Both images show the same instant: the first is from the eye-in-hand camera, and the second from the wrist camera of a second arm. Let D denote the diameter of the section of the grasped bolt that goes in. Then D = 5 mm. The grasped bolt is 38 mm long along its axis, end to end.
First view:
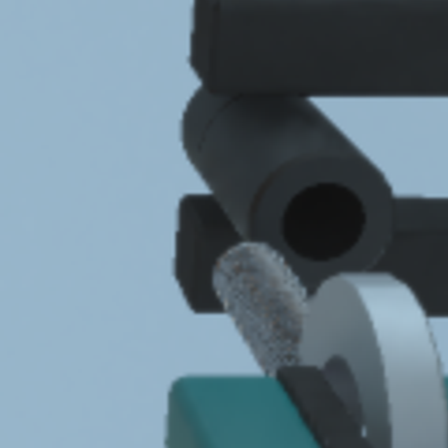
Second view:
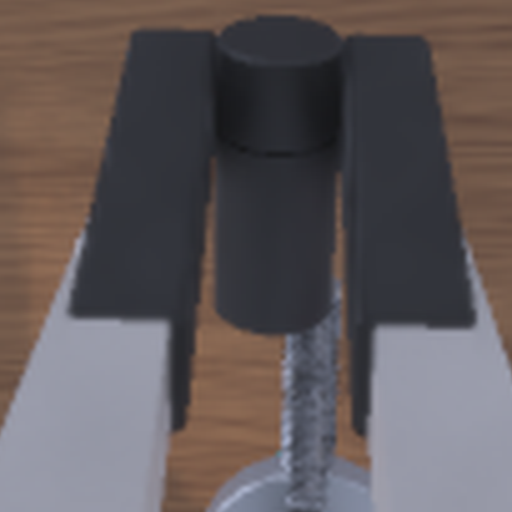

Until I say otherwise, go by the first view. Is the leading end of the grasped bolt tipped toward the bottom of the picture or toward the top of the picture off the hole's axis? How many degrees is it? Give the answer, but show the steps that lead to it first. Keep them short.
Leading end at (248, 274)
10 mm back along its center line: (284, 329)
If it were straight, that would be at (284, 329)
The difference has a component of 0.1 px toward the bottom of the picture
At about 14.85 px/mm, that's 0.1 / 14.85 = 0.0 mm
Its back end leans asin(0.0 / 10) = 0° that way
Answer: 0°
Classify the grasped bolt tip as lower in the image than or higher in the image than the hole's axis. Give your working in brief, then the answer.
Leading end at (248, 274), hole at (323, 222)
Gap along the axis ≈ 0.7 mm
Pushed straight in, it lands at (246, 271)
Its miss has a component of 50.0 px toward the bottom of the picture
Scale that way ≈ 14.01 px/mm
Offset = 50.0 / 14.01 = 3.6 mm
Answer: lower
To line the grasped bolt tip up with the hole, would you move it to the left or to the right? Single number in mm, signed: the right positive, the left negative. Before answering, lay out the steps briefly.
Leading end at (248, 274), hole at (323, 222)
Gap along the axis ≈ 0.7 mm
Pushed straight in, it lands at (246, 271)
Its miss has a component of 72.0 px to the left
Scale that way ≈ 14.87 px/mm
Offset = 72.0 / 14.87 = 4.8 mm
Answer: 4.8
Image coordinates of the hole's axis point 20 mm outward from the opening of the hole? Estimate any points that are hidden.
(413, 331)
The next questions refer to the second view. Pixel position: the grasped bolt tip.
(314, 283)
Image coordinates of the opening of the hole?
(272, 305)
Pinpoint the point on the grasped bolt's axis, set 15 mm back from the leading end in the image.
(308, 430)
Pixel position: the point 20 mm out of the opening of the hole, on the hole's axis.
(267, 504)
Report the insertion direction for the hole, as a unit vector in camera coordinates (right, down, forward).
[0.03, -0.93, -0.36]
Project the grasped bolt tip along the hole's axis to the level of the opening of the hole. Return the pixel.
(314, 276)
